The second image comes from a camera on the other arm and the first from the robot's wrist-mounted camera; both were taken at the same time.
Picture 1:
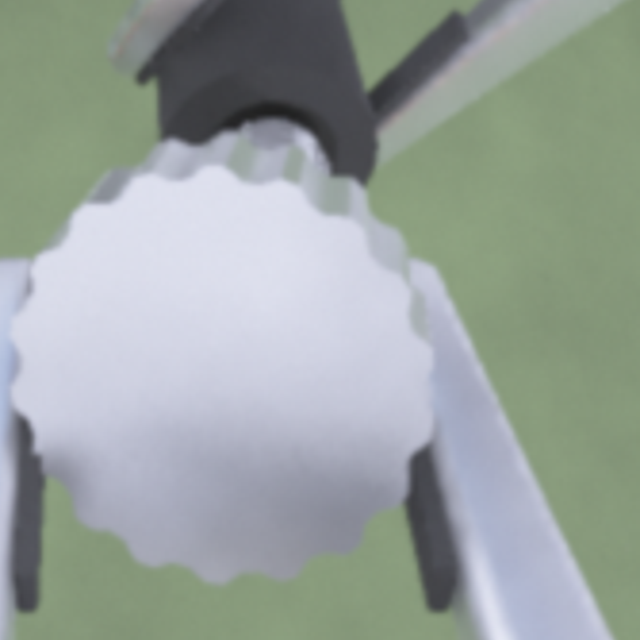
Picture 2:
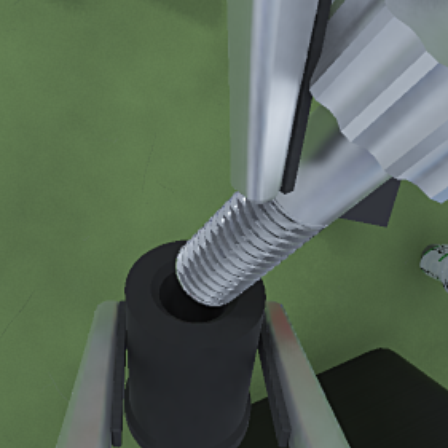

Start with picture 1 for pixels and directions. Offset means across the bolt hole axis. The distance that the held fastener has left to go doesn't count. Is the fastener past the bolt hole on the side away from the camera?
No
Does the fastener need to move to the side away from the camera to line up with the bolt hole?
Yes
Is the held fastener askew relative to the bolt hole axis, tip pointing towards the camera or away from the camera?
Away
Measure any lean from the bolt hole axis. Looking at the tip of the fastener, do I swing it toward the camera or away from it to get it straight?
Toward
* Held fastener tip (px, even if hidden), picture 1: (273, 171)
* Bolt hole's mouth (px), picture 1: (268, 154)
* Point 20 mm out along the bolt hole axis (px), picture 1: (284, 249)
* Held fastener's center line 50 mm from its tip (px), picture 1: (240, 289)
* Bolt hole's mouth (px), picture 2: (194, 288)
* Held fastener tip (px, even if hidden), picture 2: (205, 274)
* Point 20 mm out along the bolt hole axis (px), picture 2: (199, 224)
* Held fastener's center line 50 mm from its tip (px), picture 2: (357, 137)
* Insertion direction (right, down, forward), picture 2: [0.00, 0.81, 0.59]
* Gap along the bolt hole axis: 7 mm
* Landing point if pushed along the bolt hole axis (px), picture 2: (203, 296)
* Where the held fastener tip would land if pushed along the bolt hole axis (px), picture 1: (268, 138)
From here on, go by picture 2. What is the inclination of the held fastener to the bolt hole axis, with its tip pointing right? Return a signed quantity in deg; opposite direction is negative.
-25
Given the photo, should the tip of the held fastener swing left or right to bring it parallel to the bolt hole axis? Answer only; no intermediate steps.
Right
